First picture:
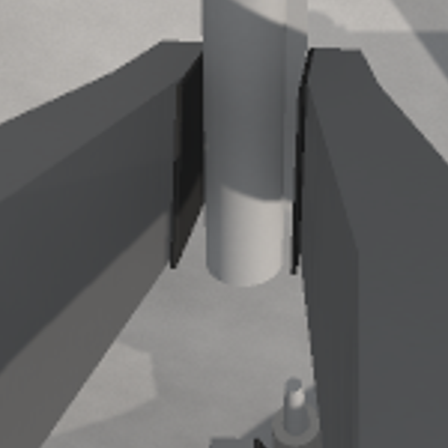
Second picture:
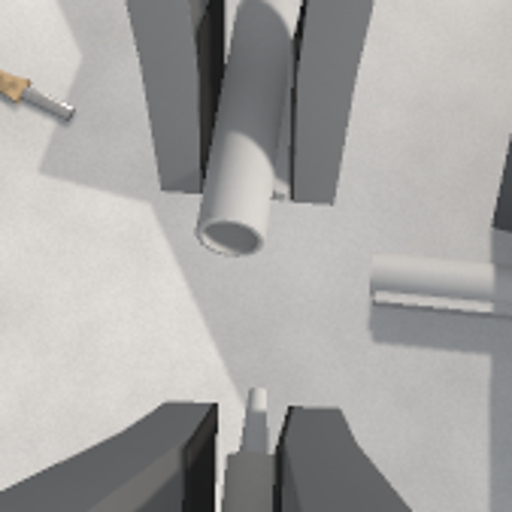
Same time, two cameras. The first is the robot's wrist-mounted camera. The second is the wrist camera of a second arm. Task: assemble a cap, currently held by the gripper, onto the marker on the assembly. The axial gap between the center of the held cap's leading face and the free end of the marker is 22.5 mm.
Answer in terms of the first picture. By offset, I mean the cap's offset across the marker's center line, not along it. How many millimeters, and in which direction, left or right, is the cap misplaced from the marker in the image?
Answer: 5 mm, left
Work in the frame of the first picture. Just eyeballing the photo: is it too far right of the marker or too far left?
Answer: It's too far left.
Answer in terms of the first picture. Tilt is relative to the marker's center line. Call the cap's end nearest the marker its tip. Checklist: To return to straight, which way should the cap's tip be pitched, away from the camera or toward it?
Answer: The tip should be pitched 8° away from the camera.
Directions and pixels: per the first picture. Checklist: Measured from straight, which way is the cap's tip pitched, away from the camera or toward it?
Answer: The tip is pitched 8° toward the camera.
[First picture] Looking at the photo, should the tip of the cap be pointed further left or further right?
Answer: It should be pointed further right.
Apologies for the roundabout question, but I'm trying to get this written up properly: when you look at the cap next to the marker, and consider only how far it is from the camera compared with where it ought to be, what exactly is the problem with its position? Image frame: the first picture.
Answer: It's too far from the camera
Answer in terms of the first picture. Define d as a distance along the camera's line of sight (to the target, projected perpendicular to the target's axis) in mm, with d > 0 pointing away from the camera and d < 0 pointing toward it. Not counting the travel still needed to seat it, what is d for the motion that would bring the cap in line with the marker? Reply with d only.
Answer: -3
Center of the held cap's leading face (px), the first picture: (244, 261)
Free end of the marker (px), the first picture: (293, 384)
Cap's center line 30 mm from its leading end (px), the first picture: (244, 61)
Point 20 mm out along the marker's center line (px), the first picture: (286, 289)
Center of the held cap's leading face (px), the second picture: (230, 238)
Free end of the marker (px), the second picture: (257, 390)
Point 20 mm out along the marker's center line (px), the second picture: (267, 249)
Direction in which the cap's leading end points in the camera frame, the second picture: [-0.10, 0.85, -0.52]
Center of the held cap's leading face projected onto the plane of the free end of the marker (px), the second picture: (217, 394)
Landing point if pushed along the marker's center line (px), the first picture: (255, 369)
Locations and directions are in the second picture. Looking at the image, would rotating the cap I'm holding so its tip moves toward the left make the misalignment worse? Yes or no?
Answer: Yes
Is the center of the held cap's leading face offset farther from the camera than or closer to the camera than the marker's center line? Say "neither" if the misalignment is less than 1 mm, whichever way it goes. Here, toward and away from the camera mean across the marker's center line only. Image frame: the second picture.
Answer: Farther
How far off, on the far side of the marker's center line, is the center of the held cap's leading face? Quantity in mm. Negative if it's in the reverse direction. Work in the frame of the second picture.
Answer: 3
